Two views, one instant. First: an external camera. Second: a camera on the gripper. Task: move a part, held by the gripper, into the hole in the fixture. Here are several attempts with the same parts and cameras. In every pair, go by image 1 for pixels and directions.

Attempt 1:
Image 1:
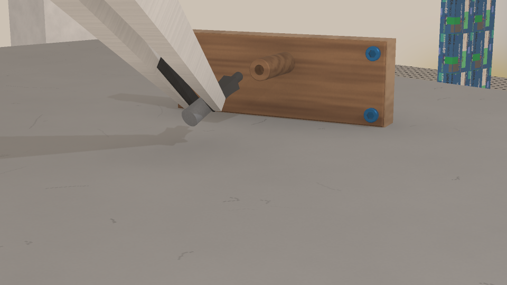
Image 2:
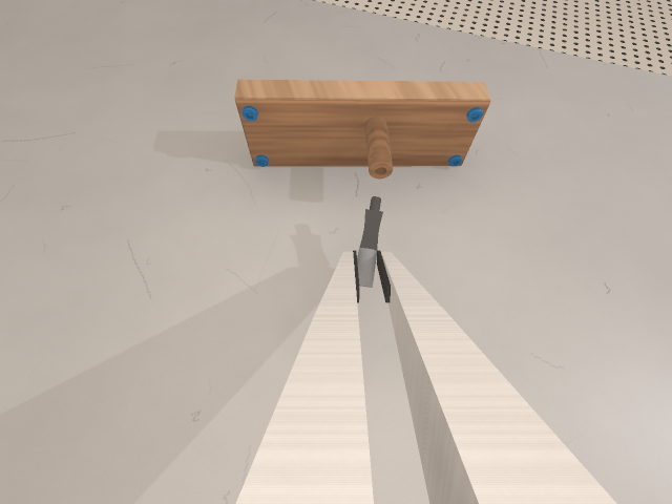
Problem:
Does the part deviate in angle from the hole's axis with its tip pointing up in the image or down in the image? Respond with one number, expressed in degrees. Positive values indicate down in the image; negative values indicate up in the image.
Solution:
-18

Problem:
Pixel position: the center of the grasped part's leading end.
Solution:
(239, 75)

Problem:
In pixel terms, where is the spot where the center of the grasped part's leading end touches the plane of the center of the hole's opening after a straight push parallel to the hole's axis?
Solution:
(253, 71)

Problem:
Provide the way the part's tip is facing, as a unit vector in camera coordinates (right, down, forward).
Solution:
[0.57, -0.54, 0.62]

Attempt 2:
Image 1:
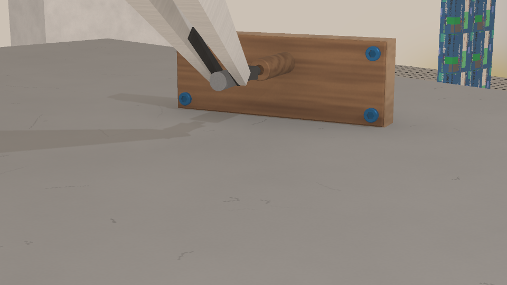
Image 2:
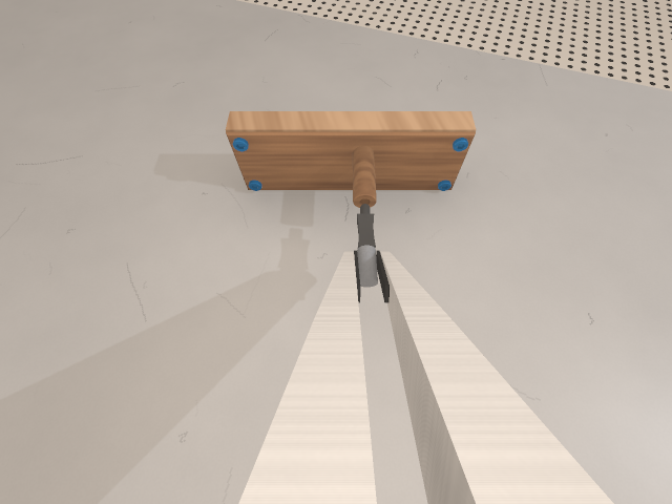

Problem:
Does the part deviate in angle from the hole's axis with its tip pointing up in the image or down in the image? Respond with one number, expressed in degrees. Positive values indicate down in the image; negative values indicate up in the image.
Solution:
0

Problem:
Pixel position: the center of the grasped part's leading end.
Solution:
(257, 70)

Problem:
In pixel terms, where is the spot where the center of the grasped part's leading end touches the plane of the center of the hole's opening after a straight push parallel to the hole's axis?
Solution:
(259, 69)

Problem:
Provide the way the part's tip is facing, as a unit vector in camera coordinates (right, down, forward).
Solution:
[0.46, -0.20, 0.87]

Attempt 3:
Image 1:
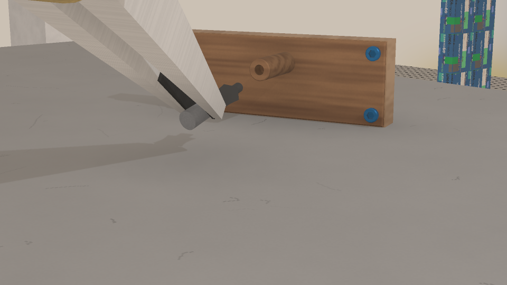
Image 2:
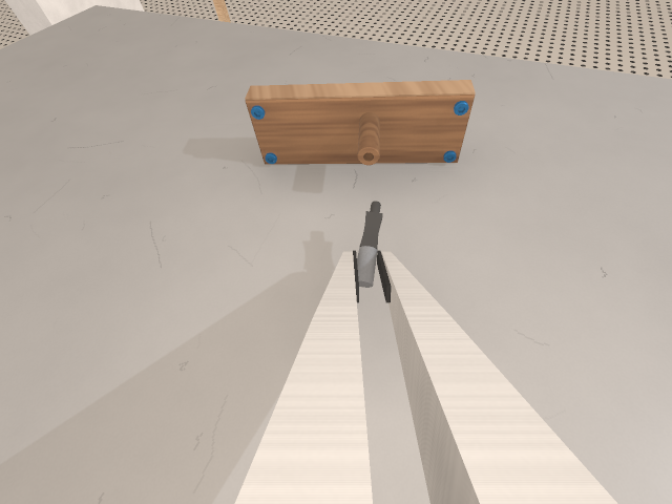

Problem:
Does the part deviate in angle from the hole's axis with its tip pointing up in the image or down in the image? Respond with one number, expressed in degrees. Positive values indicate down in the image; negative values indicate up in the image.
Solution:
-11

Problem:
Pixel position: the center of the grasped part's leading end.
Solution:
(239, 86)

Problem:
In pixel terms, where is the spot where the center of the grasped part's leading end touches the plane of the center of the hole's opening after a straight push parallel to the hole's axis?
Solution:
(266, 78)

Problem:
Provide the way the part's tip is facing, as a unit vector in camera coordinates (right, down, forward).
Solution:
[0.56, -0.42, 0.71]
